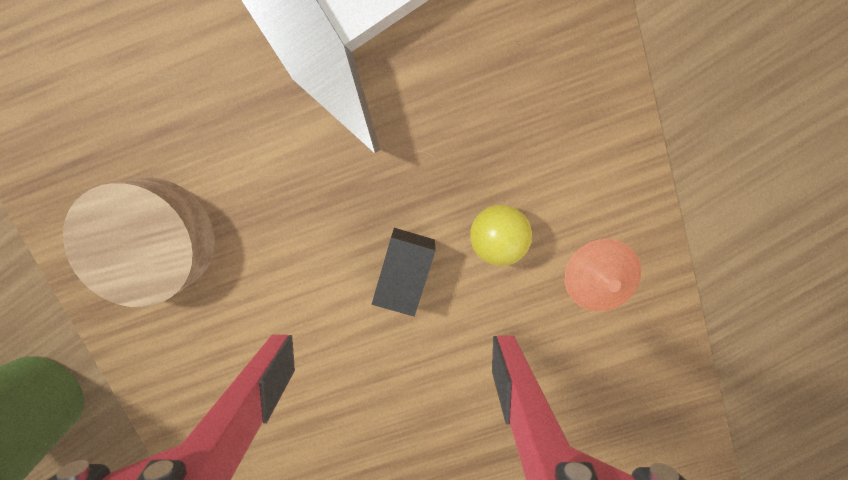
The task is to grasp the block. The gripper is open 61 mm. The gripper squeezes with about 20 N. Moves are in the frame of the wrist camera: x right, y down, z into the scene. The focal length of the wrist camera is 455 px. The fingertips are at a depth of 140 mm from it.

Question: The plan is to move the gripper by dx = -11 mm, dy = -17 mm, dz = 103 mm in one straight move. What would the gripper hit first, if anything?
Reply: Nothing
